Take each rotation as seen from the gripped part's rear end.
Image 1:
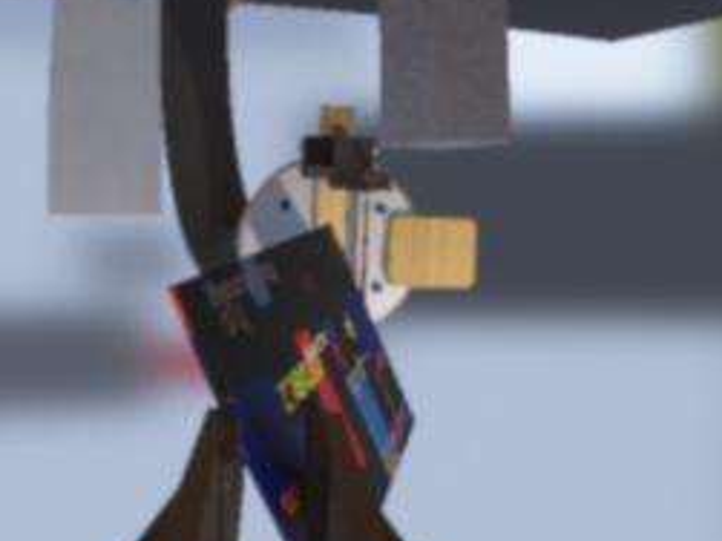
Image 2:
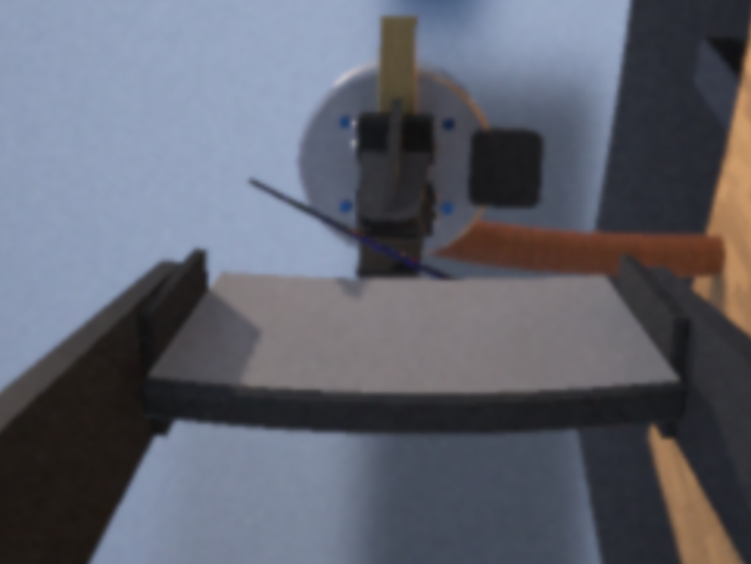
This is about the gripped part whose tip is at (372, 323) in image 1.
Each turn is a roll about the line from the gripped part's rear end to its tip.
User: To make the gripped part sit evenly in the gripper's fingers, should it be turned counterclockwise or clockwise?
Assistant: clockwise
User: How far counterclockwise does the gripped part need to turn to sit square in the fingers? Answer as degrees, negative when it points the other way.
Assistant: -26
